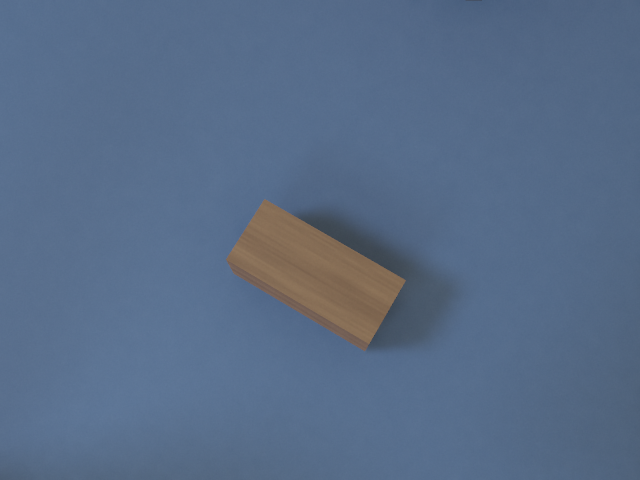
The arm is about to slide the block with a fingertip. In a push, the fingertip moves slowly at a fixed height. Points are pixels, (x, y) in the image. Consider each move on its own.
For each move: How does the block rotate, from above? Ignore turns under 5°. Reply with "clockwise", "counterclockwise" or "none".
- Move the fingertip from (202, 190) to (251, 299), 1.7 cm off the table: counterclockwise
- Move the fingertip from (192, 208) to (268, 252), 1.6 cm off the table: none
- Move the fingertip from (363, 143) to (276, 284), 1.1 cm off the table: counterclockwise
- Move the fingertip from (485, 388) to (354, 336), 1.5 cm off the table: clockwise
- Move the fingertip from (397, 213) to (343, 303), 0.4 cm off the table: clockwise
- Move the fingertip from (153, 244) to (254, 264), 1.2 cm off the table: none
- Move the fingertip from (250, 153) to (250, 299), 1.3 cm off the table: counterclockwise
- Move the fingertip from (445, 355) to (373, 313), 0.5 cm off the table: none
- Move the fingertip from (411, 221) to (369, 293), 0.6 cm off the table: clockwise
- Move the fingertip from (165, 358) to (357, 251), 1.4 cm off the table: clockwise
